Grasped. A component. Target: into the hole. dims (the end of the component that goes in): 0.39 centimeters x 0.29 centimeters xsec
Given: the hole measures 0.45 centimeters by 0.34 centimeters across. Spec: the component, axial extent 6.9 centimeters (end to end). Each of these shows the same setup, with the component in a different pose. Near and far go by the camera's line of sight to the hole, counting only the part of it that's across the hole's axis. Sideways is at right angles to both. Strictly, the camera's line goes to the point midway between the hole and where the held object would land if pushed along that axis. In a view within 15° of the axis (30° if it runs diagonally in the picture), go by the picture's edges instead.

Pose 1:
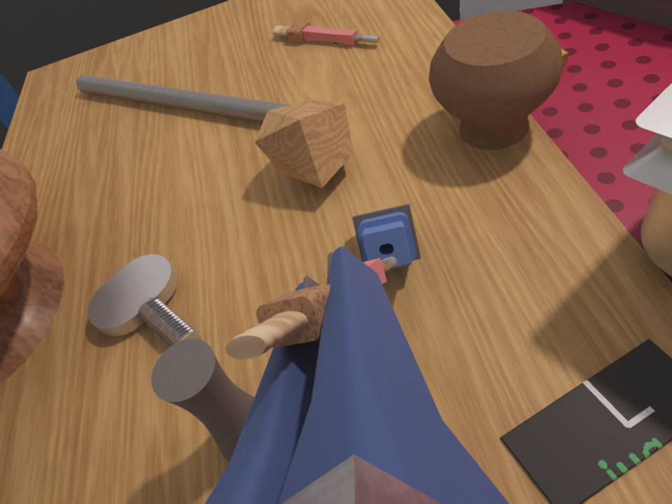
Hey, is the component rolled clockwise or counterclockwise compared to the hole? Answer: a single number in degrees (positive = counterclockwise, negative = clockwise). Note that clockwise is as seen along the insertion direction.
4
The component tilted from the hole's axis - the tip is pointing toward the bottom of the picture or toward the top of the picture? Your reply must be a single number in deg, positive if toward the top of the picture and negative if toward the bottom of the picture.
2
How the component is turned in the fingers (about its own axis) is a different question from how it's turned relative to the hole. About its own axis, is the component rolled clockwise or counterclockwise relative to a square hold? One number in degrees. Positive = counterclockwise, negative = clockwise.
-26
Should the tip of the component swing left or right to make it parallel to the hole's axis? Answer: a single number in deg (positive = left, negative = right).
19
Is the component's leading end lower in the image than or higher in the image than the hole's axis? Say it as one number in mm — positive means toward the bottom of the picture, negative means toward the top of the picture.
1
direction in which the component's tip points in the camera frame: [0.41, -0.17, 0.90]

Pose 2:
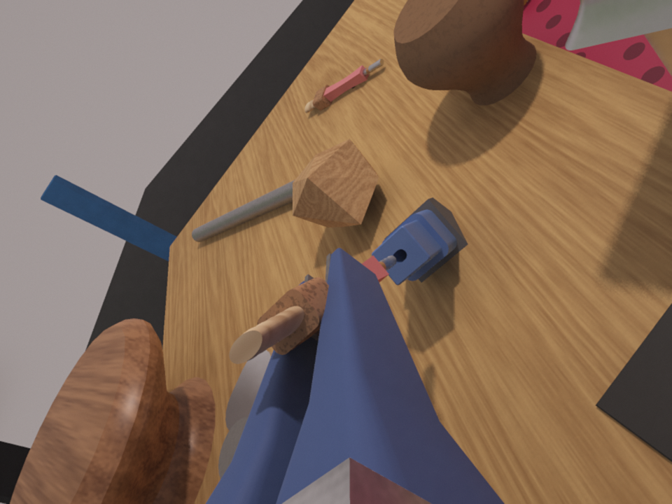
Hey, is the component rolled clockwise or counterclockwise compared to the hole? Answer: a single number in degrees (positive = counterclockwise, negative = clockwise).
0
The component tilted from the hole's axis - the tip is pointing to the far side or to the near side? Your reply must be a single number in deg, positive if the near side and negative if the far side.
0
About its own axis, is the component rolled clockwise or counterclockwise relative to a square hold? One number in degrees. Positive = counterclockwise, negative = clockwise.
0
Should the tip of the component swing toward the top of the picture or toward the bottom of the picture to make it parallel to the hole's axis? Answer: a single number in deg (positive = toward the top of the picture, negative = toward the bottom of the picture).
0
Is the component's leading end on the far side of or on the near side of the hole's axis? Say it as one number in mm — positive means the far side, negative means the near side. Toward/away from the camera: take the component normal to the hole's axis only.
0
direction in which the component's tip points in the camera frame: [0.41, -0.17, 0.90]

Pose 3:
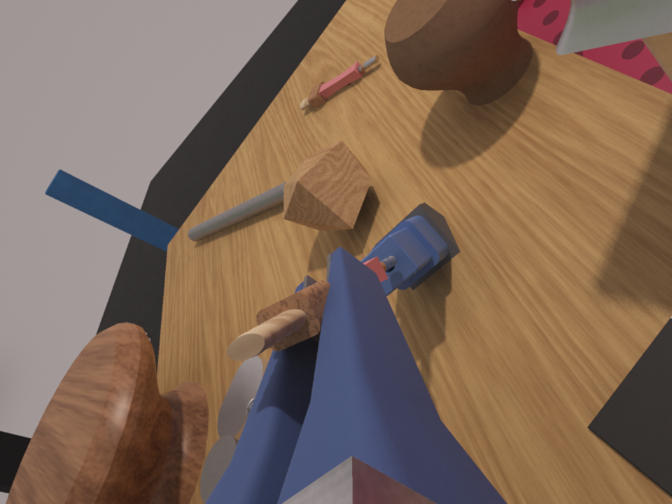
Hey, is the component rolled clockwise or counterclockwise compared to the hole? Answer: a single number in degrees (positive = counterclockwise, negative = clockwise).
-15
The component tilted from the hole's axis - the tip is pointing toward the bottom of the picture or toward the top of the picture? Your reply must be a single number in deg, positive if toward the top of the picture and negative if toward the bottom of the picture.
-1
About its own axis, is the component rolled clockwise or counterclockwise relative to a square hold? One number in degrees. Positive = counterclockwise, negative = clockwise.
-15
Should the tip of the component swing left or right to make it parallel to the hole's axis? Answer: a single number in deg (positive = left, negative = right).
-1
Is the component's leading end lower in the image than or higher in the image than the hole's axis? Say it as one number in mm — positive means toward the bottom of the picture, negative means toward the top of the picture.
-2
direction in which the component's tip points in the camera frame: [0.41, -0.17, 0.90]

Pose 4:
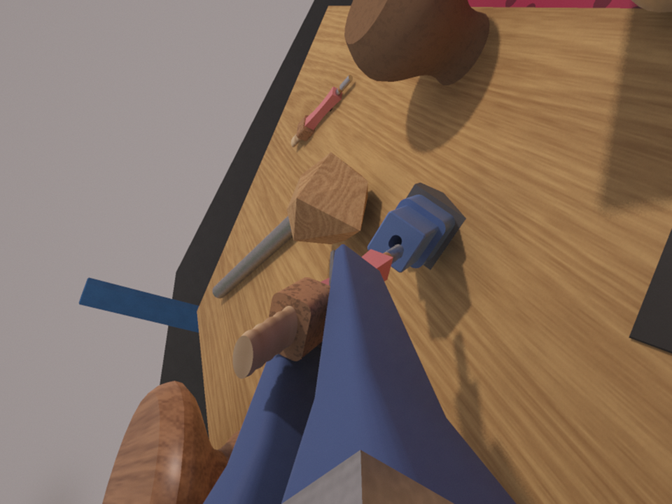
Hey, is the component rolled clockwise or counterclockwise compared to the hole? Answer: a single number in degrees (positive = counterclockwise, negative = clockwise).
17
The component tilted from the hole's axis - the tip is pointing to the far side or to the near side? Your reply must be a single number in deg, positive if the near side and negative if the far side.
3
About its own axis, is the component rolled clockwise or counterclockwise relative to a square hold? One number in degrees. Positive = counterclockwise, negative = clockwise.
31
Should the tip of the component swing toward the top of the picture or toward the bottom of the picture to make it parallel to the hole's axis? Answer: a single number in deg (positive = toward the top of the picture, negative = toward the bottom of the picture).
-1
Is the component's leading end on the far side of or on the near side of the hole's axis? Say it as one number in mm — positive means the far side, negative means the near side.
-1
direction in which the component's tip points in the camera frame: [0.45, -0.23, 0.86]

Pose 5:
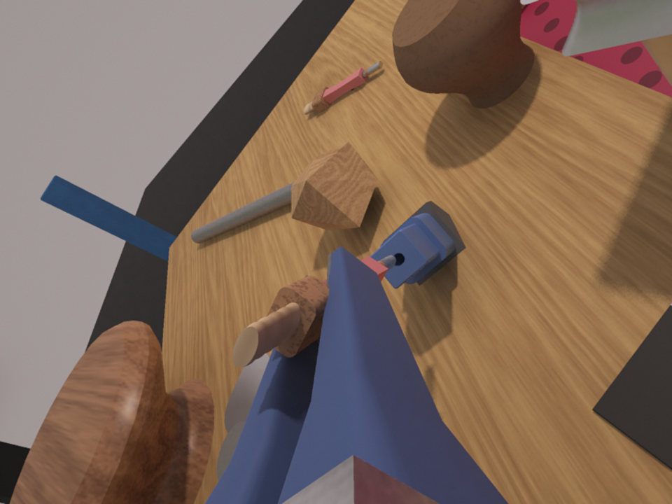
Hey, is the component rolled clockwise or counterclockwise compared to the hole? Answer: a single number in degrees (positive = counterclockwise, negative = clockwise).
18
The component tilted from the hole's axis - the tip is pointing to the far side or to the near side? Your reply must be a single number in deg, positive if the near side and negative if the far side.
0
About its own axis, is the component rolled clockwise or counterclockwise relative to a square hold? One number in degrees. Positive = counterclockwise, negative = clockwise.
18
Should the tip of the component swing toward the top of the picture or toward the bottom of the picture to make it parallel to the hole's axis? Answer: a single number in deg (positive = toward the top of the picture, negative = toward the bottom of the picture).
0
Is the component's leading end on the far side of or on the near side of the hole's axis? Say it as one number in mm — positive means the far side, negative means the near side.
-1
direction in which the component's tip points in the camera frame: [0.41, -0.17, 0.90]

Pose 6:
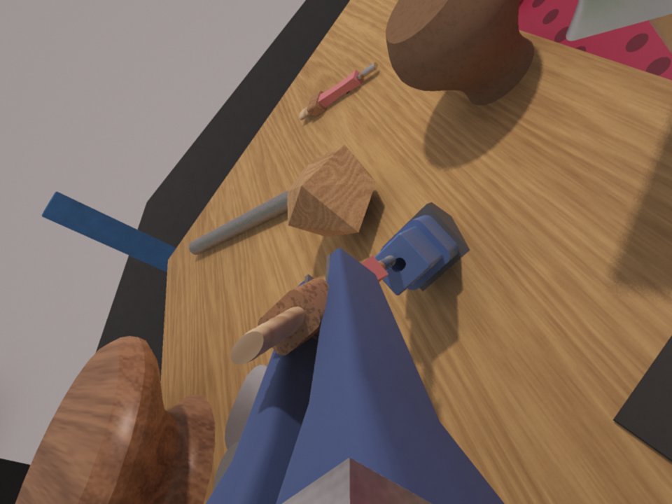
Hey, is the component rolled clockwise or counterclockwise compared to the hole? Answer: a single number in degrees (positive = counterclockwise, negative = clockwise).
-2
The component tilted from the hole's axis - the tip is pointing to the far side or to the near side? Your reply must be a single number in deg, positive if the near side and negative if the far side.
0
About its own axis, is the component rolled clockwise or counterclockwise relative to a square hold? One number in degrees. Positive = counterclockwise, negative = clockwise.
0
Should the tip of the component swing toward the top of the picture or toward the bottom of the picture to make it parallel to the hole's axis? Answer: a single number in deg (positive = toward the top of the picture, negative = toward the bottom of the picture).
0
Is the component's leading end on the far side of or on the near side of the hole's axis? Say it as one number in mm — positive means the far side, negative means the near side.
1
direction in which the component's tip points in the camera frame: [0.40, -0.17, 0.90]

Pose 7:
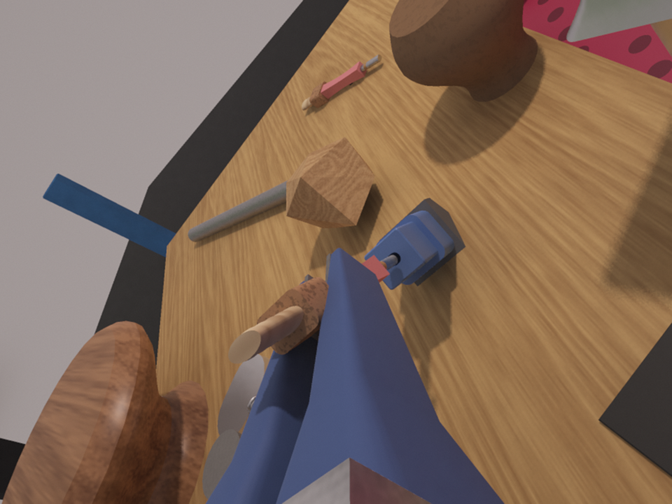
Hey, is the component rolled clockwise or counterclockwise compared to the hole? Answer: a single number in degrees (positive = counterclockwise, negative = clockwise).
0
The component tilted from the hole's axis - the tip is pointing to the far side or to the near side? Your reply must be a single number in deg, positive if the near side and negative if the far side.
0
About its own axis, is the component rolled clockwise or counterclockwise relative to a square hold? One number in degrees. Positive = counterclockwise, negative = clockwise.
0
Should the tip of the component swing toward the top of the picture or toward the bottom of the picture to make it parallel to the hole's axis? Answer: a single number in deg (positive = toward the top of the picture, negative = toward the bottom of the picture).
0
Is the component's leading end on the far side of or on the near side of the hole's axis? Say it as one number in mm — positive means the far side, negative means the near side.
0
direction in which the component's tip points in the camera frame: [0.42, -0.17, 0.89]

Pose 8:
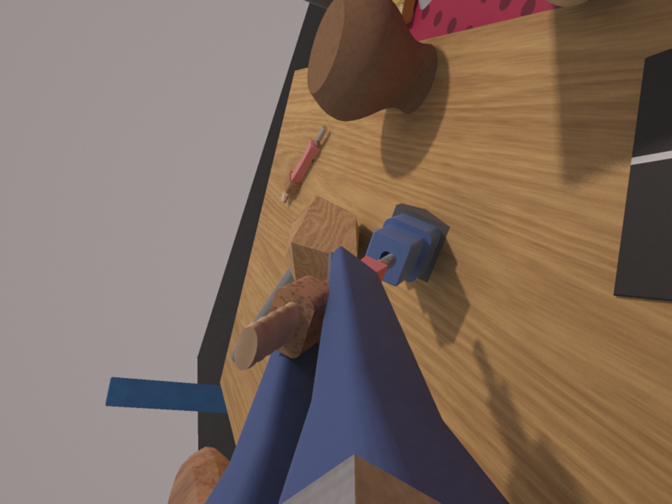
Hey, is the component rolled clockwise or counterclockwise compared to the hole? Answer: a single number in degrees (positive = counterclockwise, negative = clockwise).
0
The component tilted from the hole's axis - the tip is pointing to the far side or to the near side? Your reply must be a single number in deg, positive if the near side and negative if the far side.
0
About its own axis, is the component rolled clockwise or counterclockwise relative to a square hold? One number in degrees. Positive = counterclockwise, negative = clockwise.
27
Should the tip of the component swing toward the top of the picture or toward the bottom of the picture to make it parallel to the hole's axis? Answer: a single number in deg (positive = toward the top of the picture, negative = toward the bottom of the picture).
0
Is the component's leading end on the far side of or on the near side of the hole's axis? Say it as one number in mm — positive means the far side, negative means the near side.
-5
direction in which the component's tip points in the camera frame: [0.41, -0.18, 0.89]
